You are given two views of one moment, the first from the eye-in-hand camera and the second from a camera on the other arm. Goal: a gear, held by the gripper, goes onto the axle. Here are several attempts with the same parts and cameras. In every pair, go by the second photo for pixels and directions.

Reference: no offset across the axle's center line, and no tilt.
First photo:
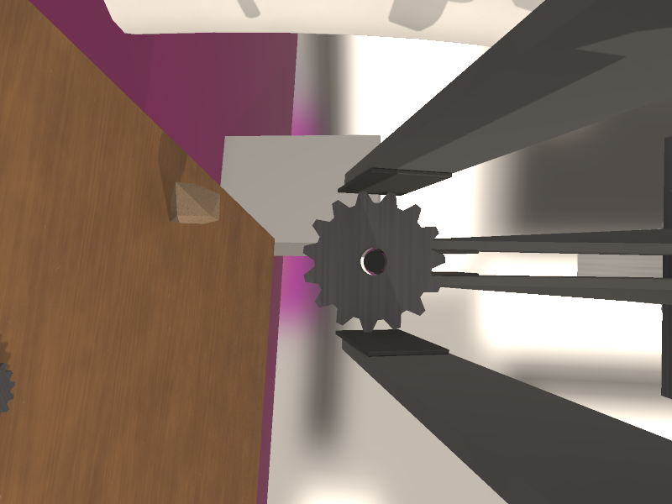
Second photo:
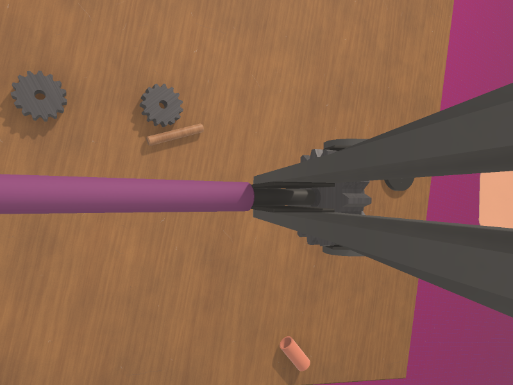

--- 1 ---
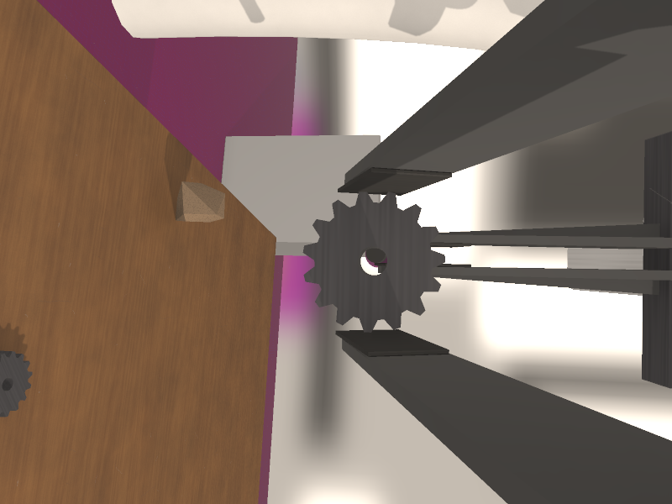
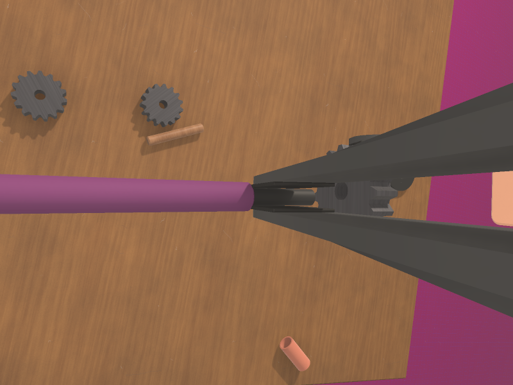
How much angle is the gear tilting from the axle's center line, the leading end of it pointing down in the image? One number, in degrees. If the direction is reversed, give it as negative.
0
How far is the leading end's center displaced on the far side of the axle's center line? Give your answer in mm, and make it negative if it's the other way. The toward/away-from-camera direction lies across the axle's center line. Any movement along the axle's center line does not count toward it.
0
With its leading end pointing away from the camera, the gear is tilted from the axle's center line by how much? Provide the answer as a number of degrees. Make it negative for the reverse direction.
0
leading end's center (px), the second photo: (341, 190)
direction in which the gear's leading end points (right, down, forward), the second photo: [-0.87, -0.02, -0.48]

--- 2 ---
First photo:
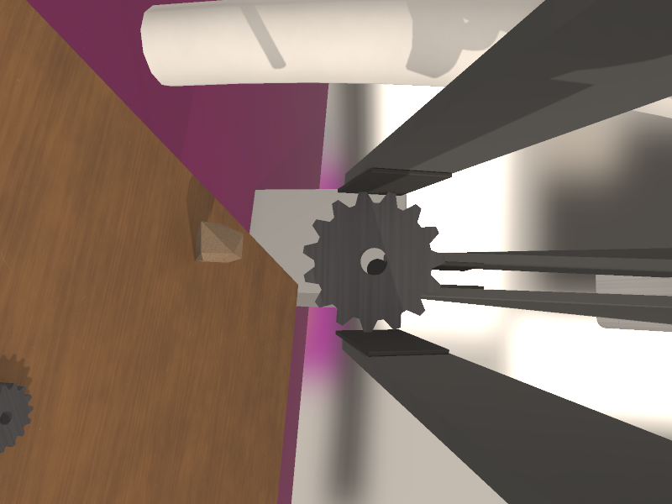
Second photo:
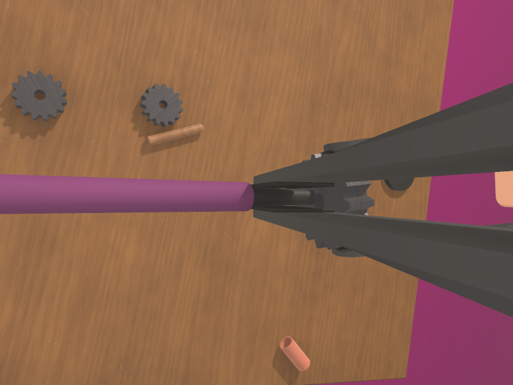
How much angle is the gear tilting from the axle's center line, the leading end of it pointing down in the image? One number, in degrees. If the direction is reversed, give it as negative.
6
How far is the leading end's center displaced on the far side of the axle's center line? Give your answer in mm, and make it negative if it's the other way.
1
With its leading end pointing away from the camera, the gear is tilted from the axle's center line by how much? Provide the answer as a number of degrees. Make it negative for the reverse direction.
3
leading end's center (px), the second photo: (318, 202)
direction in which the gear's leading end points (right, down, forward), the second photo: [-0.90, 0.10, -0.43]

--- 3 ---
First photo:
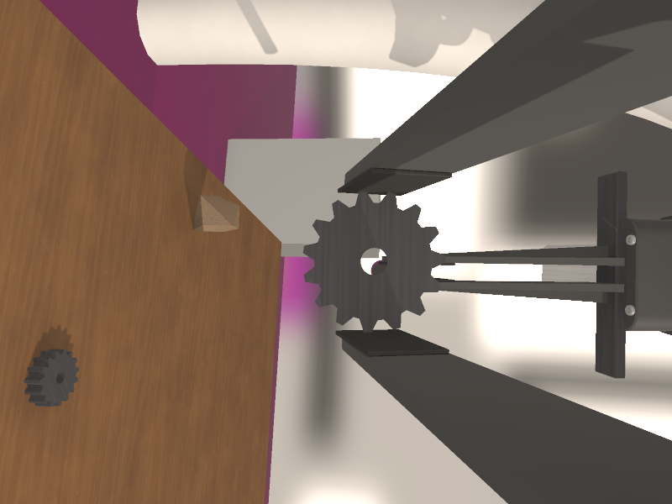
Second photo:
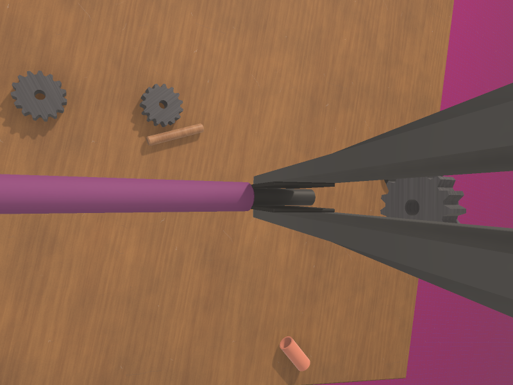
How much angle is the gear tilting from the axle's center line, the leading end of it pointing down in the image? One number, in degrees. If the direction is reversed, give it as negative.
0
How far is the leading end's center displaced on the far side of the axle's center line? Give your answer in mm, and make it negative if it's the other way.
0
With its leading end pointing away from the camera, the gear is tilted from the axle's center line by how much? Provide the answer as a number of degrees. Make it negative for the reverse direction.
0
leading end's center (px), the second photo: (412, 207)
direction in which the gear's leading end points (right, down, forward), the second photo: [-0.87, -0.01, -0.49]

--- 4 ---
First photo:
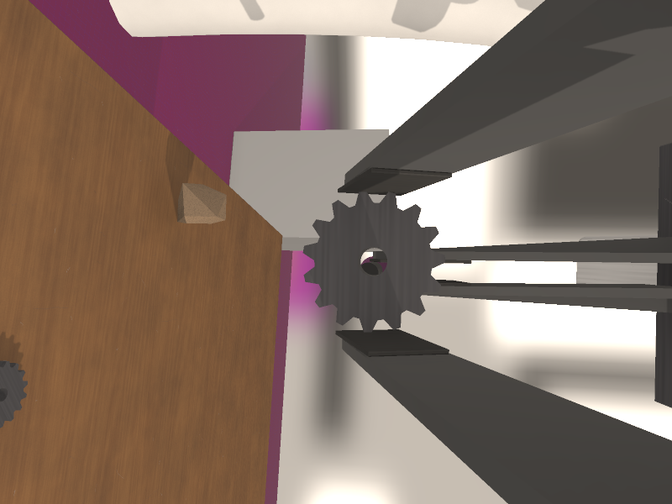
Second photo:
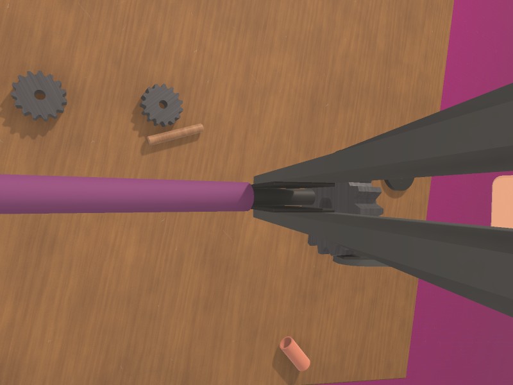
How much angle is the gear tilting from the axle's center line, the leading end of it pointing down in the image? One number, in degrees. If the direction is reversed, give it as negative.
-1
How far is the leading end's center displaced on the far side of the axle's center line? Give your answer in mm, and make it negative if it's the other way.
-2
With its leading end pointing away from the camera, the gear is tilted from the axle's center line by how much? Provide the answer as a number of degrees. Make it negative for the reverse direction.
1
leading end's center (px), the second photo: (325, 206)
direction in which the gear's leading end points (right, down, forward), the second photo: [-0.88, -0.02, -0.47]

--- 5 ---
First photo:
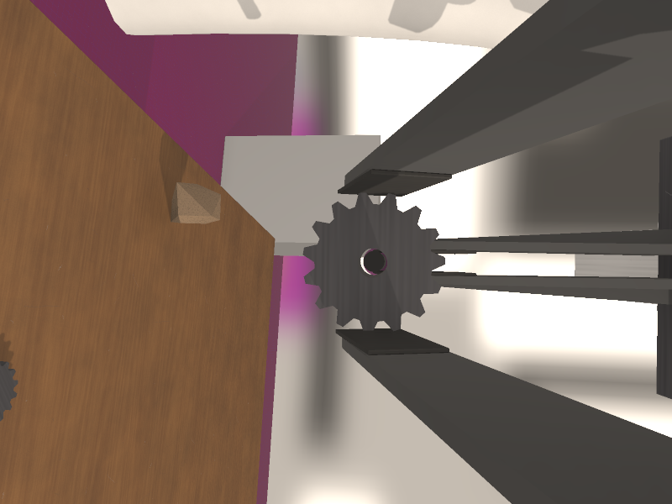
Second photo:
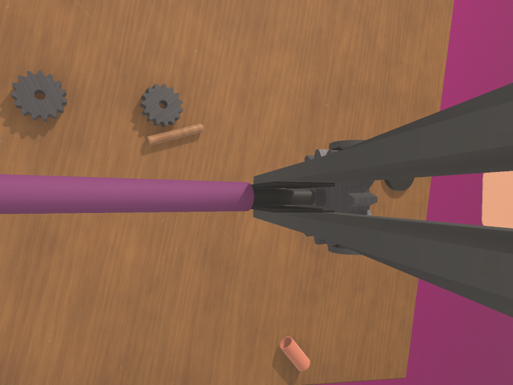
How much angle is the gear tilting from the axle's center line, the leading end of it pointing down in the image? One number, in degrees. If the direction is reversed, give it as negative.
3
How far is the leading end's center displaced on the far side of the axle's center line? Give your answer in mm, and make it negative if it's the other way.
0
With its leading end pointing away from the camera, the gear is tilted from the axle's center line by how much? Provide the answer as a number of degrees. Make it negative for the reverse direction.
0
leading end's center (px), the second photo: (319, 197)
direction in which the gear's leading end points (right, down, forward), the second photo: [-0.88, 0.04, -0.48]
